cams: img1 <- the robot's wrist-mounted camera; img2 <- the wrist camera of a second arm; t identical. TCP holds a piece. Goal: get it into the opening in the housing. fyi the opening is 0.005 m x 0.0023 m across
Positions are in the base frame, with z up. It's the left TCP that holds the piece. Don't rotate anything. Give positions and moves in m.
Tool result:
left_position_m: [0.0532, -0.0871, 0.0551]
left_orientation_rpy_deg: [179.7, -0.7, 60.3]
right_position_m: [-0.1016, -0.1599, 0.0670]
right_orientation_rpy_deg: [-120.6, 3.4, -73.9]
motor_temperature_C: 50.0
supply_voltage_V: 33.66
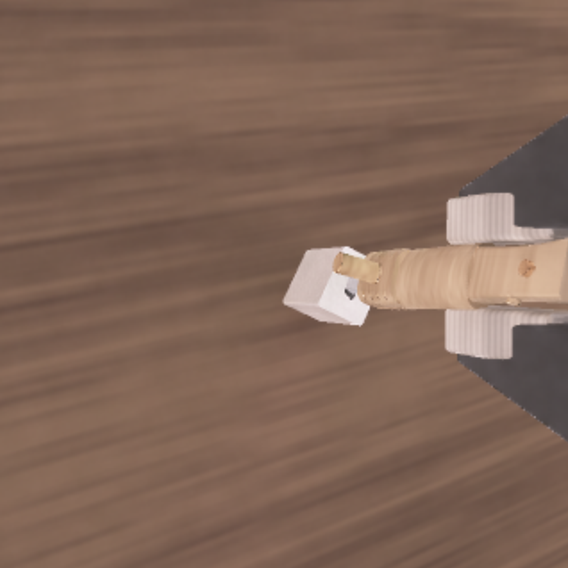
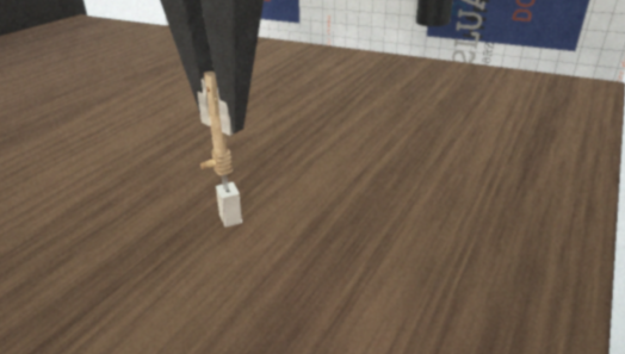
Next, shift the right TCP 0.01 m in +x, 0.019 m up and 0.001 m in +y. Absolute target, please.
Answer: [-0.0916, -0.1589, 0.0860]

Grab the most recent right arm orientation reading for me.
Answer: [-120.6, 3.4, -73.9]
